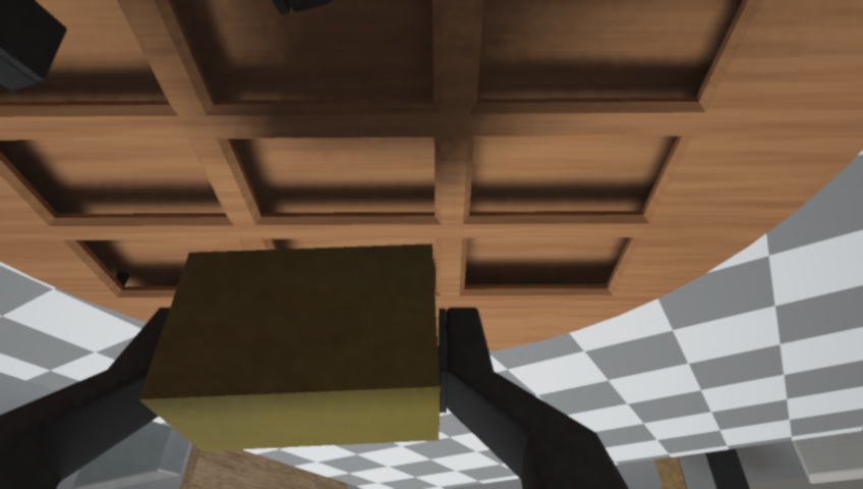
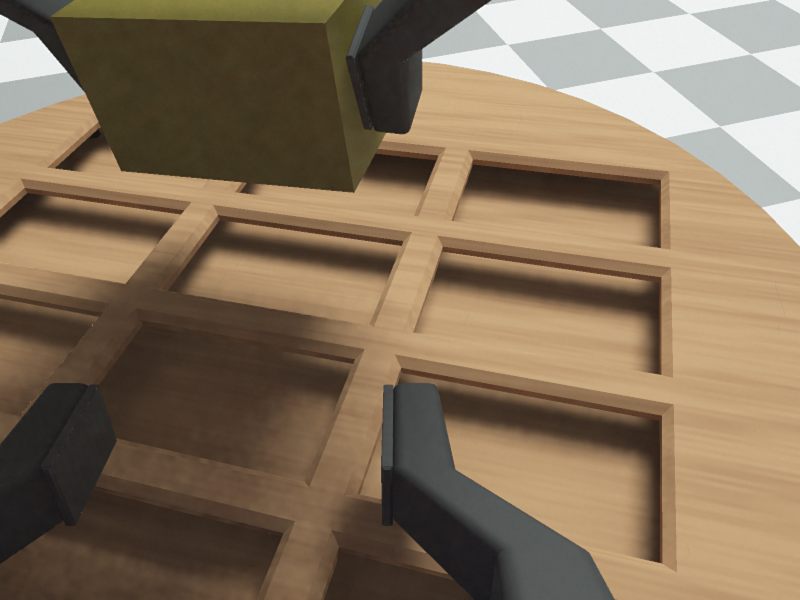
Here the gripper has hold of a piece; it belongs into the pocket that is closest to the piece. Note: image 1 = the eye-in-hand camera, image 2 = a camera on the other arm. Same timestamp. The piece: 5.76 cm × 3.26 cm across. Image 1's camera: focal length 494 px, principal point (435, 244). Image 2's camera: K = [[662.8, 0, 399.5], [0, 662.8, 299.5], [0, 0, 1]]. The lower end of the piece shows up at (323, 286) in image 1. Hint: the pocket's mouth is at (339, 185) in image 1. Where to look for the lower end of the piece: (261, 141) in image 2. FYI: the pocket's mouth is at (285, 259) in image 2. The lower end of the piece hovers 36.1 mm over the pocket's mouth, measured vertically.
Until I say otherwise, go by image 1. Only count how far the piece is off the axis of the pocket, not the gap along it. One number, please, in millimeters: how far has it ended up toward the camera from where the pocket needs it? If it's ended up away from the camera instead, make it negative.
-1 mm
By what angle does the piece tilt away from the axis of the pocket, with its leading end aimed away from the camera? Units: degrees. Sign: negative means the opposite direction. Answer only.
+1
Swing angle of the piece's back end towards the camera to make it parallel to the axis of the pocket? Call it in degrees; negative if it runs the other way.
-1
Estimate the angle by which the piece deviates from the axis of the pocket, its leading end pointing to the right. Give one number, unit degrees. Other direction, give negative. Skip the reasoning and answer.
-2
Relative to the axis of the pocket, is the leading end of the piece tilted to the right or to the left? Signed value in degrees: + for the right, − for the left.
-2
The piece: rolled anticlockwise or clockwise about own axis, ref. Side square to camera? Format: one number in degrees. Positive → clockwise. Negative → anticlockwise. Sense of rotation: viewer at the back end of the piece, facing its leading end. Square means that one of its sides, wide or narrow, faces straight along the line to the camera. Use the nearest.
-14
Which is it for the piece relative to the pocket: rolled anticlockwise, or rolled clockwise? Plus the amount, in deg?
0°
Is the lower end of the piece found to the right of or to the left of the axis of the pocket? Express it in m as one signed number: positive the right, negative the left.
0.000
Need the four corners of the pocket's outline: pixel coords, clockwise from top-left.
(225, 143), (434, 142), (435, 220), (259, 221)
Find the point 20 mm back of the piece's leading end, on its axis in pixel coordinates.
(315, 356)
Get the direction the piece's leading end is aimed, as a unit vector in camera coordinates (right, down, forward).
[-0.04, -0.78, 0.63]
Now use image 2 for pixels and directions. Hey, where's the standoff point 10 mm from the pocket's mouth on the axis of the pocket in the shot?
(278, 230)
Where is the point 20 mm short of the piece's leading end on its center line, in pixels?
(239, 61)
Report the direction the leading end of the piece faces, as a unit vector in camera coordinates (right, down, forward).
[0.09, 0.70, 0.70]
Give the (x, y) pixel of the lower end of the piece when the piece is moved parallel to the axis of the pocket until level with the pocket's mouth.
(287, 256)
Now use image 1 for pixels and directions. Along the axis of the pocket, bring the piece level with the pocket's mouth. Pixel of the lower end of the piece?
(340, 188)
